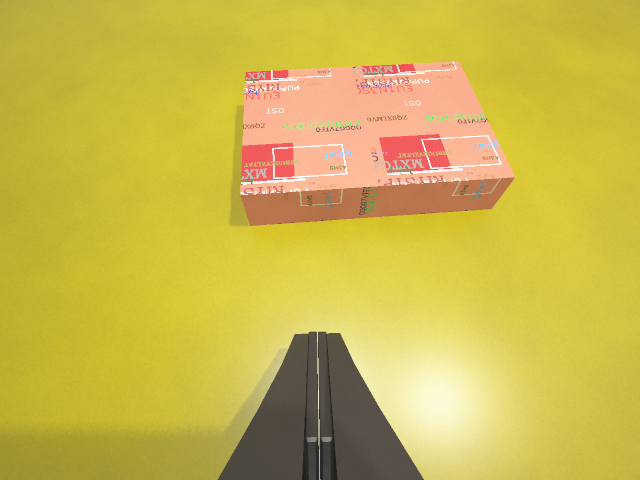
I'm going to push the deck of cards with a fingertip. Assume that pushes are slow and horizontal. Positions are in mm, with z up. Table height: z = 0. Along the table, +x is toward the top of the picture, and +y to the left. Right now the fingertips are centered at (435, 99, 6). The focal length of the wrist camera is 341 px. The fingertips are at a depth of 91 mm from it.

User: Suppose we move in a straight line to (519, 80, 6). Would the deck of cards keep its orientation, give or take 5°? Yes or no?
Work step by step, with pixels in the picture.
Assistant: The push goes from (317, 356) to (365, 134).
In the picture, it goes mostly up.
The center of mass is at (362, 137). Projected to the push's height, it's at (362, 142).
The push's line passes through the center of mass.
Pushing up, through the center of mass, slides it with almost no turn.
Answer: Yes
